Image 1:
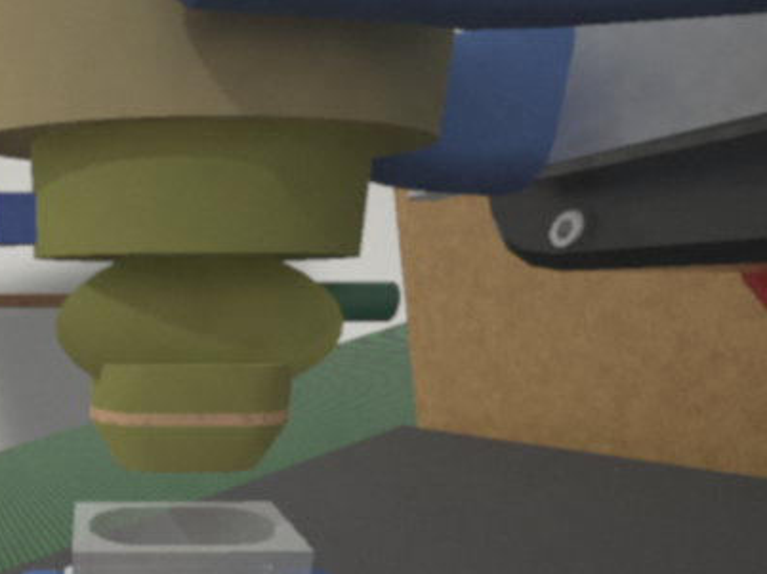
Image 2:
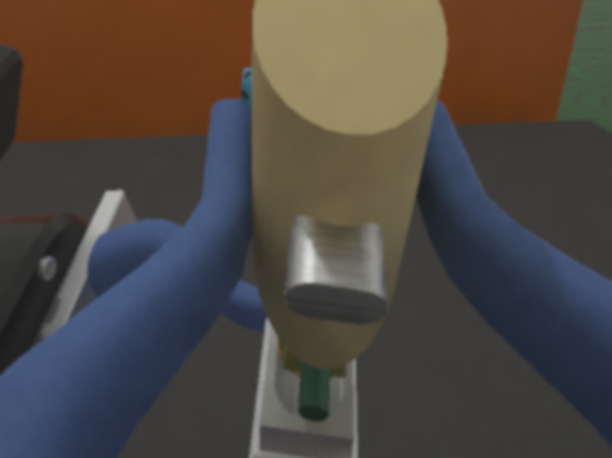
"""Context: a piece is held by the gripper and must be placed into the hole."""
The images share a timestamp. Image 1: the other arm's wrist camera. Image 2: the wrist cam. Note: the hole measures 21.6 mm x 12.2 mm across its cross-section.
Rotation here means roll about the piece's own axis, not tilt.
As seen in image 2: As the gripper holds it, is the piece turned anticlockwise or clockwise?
Clockwise
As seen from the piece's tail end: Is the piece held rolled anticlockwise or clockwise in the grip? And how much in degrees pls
8° clockwise
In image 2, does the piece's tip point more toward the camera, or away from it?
Away
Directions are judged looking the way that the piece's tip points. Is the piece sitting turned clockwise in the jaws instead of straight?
Yes
